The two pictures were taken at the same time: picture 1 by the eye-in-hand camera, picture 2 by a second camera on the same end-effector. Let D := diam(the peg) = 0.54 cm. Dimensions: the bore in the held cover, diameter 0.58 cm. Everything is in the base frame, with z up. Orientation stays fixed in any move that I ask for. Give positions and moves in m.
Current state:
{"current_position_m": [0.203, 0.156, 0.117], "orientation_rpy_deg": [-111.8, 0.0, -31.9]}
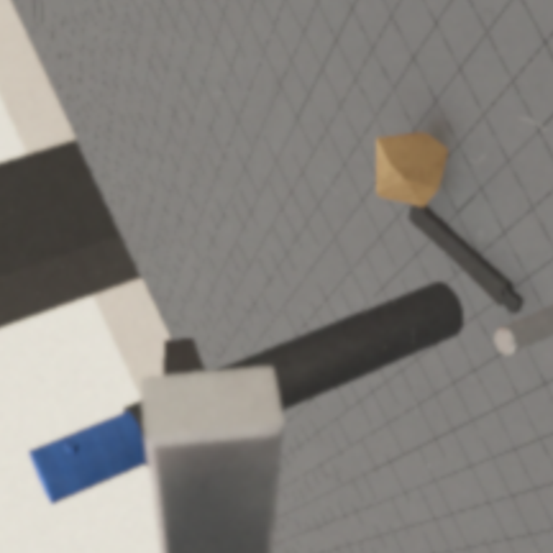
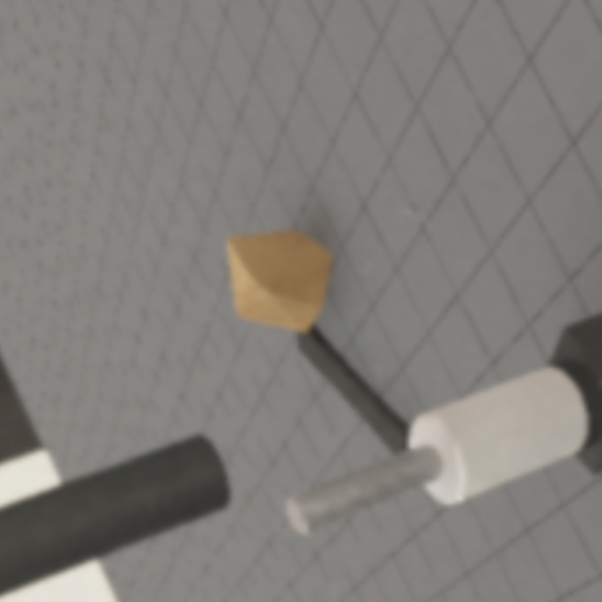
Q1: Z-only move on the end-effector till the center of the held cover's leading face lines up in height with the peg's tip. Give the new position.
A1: [0.203, 0.156, 0.109]
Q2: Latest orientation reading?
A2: [-111.8, 0.0, -31.9]
